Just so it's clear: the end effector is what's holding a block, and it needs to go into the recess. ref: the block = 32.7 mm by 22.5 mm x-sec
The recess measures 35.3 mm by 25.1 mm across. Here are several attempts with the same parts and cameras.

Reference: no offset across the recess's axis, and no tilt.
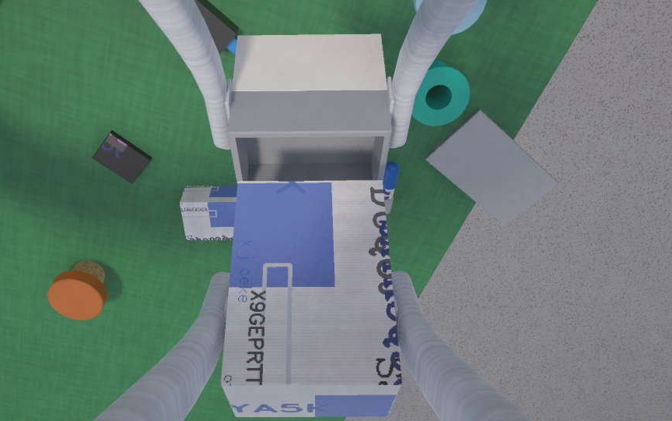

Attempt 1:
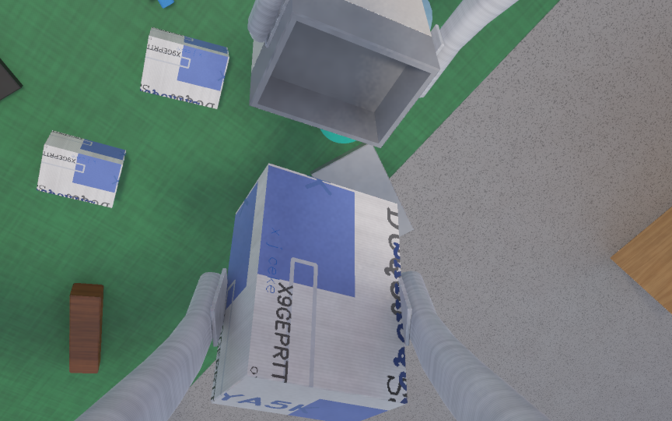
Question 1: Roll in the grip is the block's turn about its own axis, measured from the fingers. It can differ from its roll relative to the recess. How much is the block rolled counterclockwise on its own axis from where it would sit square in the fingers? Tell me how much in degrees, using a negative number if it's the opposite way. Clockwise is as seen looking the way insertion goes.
-25

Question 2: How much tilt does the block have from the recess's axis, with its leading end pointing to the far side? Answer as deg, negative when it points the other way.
-5

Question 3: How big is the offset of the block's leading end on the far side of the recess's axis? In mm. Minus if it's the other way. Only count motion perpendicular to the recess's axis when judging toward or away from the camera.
15.5

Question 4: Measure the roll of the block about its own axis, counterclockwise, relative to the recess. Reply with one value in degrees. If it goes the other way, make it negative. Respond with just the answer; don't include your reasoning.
-1

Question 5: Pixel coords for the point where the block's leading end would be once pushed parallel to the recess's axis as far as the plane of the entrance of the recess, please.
[311, 137]

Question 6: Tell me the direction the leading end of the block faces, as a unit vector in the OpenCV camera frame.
[0.05, -0.85, 0.52]

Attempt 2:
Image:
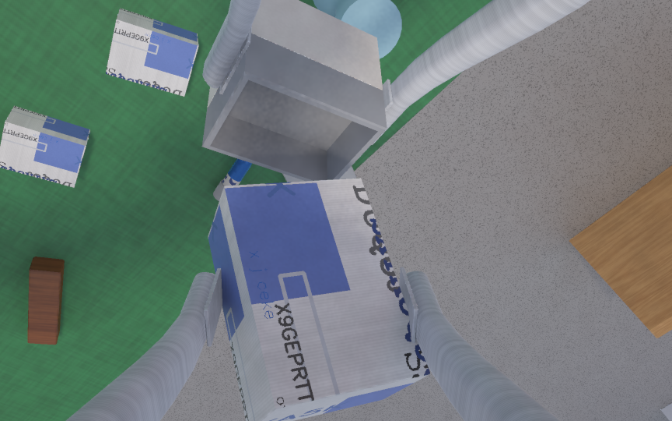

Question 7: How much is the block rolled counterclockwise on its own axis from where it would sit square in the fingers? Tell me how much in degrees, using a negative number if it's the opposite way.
-19

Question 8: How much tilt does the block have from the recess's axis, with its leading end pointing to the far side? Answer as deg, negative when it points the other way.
-7

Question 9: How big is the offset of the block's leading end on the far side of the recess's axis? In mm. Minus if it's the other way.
2.4

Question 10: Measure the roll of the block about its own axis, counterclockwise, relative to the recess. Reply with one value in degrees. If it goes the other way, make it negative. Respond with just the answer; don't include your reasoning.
11

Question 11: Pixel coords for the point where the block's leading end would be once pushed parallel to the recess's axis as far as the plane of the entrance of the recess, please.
[284, 145]

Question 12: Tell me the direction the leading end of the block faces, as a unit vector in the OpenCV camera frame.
[-0.25, -0.87, 0.42]

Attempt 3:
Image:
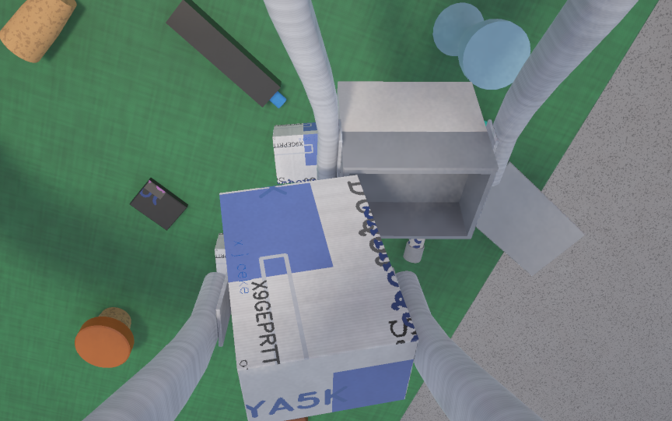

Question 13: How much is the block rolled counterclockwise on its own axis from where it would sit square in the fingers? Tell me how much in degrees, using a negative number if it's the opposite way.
0

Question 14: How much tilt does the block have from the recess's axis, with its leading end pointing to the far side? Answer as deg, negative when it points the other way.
4

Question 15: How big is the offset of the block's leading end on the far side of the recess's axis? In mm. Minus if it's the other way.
-9.5

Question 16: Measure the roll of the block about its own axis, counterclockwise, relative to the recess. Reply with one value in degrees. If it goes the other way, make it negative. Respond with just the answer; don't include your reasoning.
1

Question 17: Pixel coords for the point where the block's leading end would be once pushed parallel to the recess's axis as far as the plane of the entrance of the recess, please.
[291, 192]

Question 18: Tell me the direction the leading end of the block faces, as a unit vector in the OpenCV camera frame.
[-0.17, -0.70, 0.69]

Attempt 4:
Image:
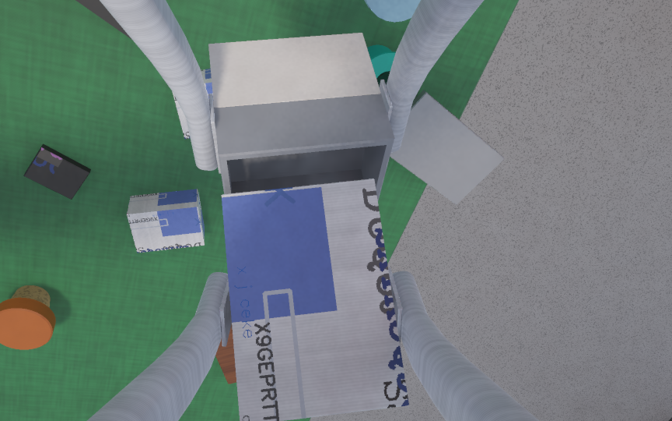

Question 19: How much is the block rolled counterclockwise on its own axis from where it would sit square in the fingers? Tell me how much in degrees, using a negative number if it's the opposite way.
-1

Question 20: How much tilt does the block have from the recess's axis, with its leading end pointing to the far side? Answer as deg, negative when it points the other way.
-17

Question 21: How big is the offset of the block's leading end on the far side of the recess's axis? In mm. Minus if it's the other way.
-0.5

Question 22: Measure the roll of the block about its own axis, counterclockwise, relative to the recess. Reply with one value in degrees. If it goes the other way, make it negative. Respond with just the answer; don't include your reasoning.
3

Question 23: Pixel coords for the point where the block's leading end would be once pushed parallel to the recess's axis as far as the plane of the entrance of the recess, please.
[295, 187]

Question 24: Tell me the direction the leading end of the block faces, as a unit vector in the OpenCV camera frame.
[-0.11, -0.96, 0.24]
